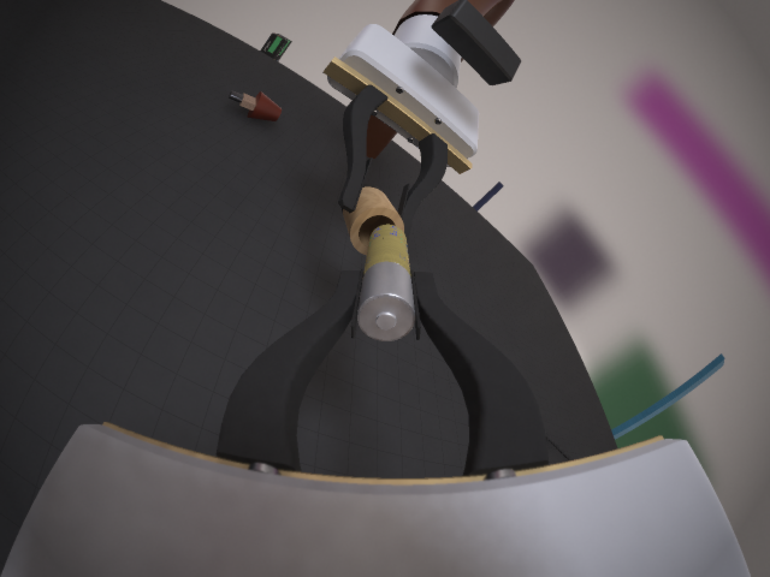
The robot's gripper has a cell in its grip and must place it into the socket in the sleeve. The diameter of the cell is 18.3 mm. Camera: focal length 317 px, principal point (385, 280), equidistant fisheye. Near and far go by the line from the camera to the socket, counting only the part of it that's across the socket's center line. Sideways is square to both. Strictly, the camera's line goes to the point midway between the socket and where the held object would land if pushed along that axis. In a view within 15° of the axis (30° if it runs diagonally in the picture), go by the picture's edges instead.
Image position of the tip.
(387, 241)
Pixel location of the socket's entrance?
(377, 232)
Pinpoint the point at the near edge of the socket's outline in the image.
(369, 217)
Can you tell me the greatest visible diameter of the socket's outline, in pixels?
38 px
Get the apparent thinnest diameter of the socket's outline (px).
33 px
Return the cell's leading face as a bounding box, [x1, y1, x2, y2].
[369, 224, 406, 258]
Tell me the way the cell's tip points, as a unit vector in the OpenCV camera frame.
[0.02, -0.48, 0.88]
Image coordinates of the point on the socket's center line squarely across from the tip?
(379, 235)
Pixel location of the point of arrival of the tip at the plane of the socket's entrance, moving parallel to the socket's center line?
(386, 238)
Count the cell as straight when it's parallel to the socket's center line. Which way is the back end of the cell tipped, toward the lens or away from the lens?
Toward the lens
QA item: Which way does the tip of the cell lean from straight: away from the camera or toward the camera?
The tip leans 13° away from the camera.
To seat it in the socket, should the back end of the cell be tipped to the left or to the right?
right
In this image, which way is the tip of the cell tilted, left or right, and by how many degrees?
Right, 10 degrees
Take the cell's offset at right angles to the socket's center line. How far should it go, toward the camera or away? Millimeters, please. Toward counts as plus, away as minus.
+5.4 mm
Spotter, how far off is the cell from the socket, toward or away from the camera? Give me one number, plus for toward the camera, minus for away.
-5.4 mm
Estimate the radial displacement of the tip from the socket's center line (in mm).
6.0 mm
